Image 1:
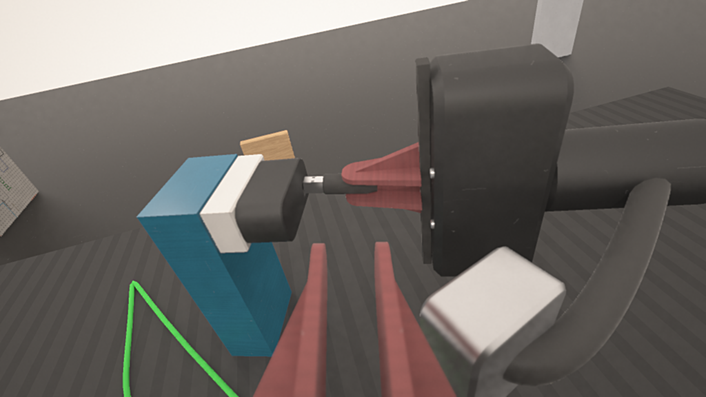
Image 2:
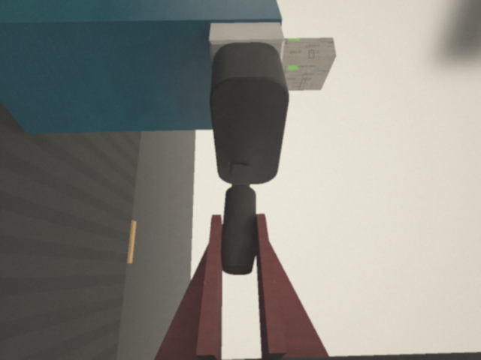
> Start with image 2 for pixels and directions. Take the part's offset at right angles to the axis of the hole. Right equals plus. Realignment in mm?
-1.5 mm
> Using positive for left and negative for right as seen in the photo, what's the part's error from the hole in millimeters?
-1.5 mm
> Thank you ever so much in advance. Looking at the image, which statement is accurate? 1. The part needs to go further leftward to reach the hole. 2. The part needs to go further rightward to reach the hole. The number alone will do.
1
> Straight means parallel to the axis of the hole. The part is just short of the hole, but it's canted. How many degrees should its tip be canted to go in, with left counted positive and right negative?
+3°
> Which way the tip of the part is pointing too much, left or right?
It points too much to the right.
